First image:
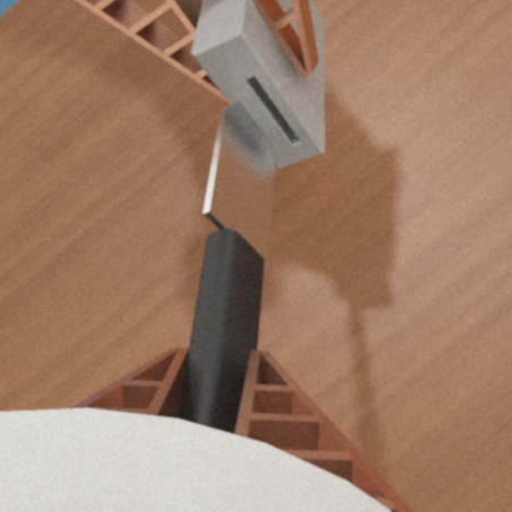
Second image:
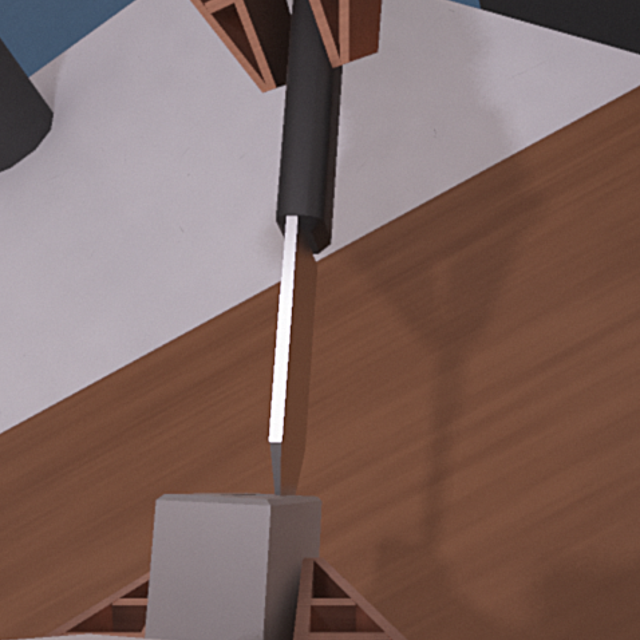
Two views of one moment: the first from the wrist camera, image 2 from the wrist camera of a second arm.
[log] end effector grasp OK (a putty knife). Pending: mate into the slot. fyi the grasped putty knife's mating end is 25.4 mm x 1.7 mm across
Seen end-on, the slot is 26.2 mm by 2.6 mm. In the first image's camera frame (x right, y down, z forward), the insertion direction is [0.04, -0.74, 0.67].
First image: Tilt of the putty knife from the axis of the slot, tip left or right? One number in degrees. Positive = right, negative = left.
0

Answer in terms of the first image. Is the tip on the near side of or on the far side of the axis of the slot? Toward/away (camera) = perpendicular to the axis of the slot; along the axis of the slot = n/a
Far side

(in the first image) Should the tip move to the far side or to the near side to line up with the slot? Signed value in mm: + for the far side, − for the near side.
-3

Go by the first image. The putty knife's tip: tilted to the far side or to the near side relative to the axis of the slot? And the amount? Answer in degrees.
Near side, 1°

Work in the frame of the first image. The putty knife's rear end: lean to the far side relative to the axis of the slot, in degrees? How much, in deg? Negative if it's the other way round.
1

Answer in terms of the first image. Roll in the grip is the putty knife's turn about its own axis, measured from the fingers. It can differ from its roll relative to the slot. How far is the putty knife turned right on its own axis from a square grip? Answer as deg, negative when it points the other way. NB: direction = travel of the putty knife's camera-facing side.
-30

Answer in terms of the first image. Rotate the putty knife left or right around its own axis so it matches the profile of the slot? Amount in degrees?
Right, 1°
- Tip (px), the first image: (252, 119)
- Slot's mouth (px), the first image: (274, 113)
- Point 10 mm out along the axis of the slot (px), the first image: (272, 137)
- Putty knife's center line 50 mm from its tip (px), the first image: (234, 267)
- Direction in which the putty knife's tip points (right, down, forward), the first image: [0.05, -0.75, 0.66]
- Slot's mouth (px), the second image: (247, 494)
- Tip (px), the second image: (285, 495)
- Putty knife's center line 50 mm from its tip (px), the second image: (306, 205)
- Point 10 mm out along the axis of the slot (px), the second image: (250, 434)
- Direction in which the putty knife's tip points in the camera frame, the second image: [-0.06, 0.98, -0.16]
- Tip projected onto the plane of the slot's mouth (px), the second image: (285, 496)
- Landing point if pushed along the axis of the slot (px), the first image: (252, 119)
